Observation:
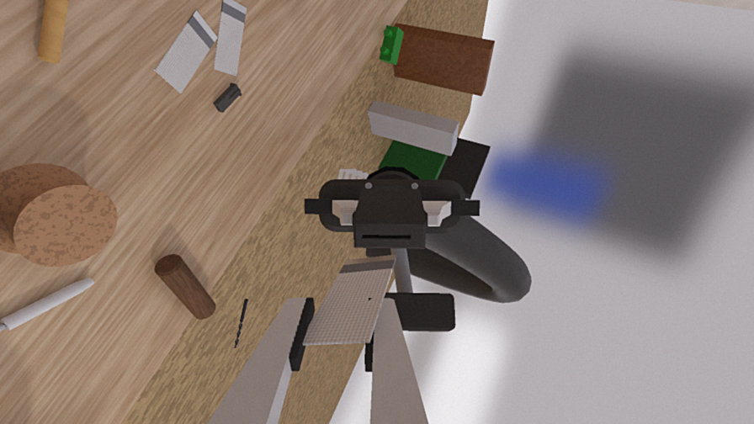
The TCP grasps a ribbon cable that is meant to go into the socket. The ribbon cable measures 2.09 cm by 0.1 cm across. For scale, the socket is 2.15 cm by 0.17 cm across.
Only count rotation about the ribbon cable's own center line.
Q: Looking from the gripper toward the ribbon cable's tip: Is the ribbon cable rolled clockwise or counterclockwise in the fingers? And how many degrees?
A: Counterclockwise, 12.9 deg
